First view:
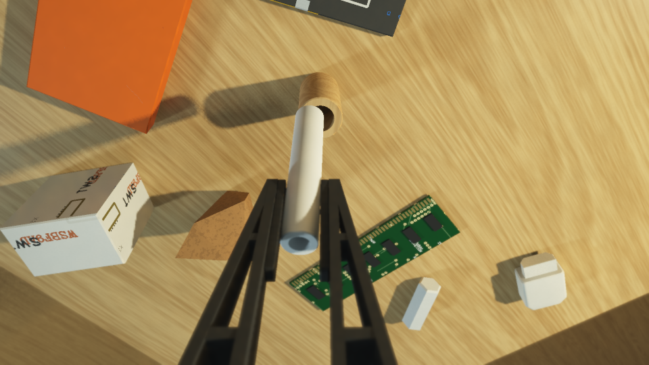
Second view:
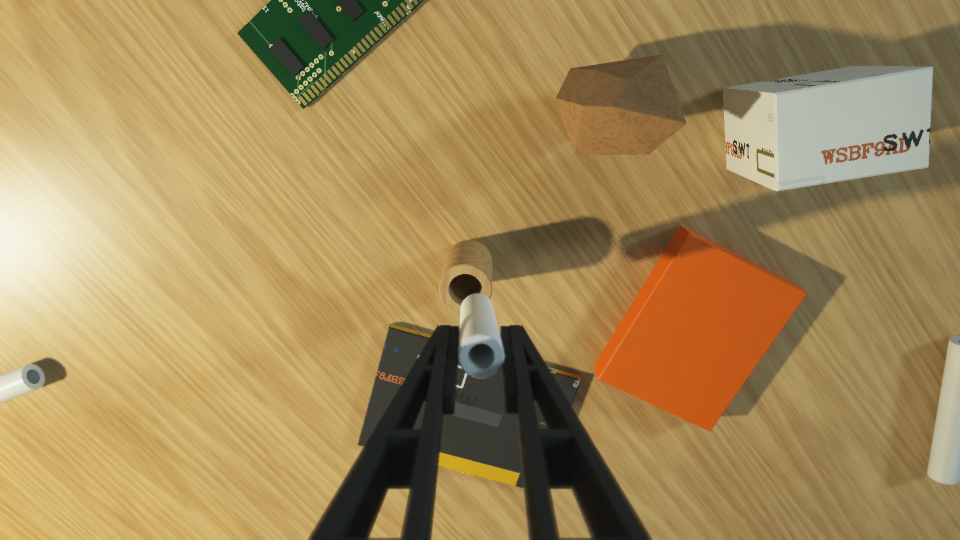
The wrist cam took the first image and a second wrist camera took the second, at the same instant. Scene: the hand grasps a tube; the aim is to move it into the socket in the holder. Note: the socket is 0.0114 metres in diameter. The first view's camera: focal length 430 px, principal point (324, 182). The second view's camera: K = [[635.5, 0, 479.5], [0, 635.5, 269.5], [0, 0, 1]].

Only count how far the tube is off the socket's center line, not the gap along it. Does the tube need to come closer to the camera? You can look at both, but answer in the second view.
Yes.

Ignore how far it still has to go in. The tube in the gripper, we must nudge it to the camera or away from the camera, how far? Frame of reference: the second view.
To the camera, 3.6 mm.

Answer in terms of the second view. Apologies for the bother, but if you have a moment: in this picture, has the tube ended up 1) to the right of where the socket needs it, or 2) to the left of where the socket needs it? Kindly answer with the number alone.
1

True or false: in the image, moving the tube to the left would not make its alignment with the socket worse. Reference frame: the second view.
True

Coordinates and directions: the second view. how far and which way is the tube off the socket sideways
4.5 mm right

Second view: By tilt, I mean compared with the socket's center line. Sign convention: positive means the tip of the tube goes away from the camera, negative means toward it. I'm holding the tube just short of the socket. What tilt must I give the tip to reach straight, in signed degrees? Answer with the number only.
-11

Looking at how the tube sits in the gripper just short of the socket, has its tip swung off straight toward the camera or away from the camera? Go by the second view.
Its tip has swung 11° away from the camera.
